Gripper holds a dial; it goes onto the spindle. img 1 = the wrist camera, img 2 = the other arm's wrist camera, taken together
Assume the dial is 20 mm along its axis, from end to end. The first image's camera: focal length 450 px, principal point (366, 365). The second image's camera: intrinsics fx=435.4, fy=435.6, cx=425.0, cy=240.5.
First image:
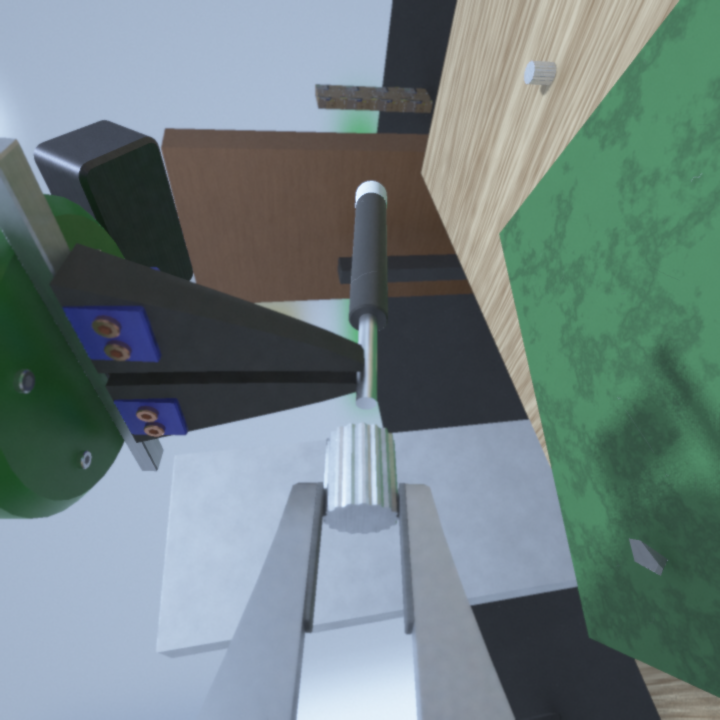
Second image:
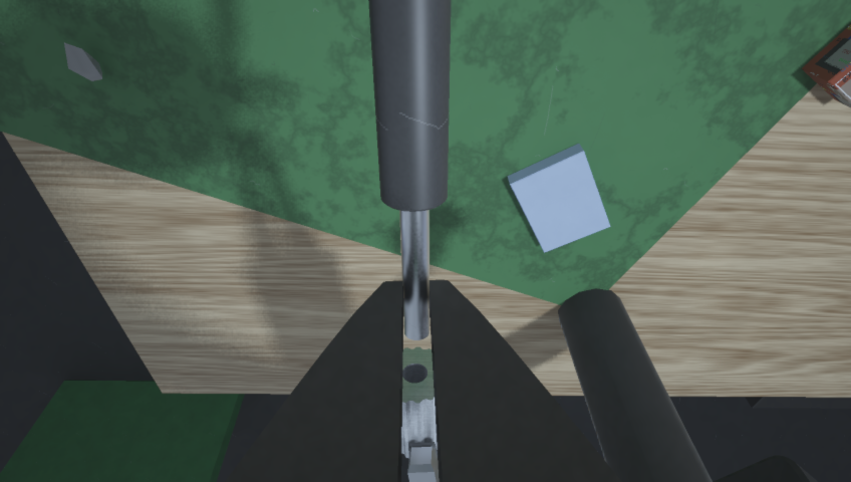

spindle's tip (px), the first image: (366, 403)
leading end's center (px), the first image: (360, 441)
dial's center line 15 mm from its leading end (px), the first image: (360, 497)
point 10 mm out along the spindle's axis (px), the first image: (365, 435)
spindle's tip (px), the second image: (417, 331)
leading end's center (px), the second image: (414, 373)
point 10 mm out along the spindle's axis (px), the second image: (417, 364)
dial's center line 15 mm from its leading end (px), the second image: (416, 414)
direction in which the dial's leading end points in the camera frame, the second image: [-0.02, -0.86, -0.51]
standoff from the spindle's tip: 11.6 mm
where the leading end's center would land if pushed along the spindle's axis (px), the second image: (414, 335)
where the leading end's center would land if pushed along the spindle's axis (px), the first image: (361, 404)

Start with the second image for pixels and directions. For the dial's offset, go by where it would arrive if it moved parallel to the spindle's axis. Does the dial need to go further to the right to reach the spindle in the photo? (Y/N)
Y

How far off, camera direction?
1.1 mm too close to the camera.

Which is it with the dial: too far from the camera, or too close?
Too close to the camera, 1.1 mm.

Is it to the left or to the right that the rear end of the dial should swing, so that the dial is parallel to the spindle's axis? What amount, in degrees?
1° left
